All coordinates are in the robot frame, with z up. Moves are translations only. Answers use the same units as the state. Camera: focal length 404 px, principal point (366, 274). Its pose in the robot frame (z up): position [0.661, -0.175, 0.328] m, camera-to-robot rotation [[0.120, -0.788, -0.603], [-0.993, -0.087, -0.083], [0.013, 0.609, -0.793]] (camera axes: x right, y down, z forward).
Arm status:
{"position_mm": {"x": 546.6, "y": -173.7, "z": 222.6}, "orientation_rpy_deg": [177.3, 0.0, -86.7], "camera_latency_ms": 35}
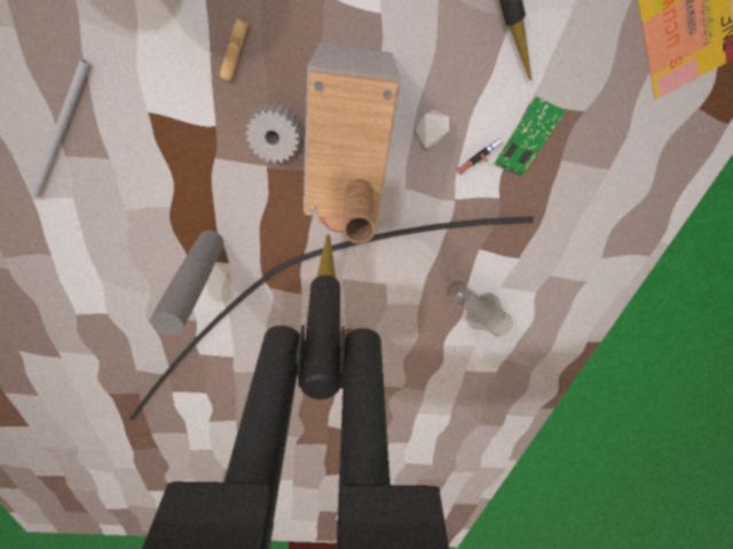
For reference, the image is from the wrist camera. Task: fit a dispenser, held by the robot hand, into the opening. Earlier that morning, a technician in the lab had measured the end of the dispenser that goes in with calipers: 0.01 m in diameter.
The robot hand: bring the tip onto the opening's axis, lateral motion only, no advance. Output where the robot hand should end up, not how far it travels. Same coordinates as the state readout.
{"x": 547.7, "y": -190.0, "z": 222.6}
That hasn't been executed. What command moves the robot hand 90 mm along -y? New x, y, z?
{"x": 546.6, "y": -263.7, "z": 222.6}
